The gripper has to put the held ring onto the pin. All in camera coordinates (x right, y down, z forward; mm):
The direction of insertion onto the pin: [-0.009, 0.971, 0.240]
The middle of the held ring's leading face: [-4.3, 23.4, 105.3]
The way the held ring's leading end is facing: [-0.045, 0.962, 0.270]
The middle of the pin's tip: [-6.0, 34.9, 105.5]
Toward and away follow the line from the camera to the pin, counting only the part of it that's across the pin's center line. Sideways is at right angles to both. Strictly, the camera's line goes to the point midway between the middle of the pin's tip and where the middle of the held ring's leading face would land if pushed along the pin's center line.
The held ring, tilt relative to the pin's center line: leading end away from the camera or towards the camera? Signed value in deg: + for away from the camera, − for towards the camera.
2
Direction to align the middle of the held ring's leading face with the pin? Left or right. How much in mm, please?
left, 1.7 mm
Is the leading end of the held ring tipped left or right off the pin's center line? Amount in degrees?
left, 2°
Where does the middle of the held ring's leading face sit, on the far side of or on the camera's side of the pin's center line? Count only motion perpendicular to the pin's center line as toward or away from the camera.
far side
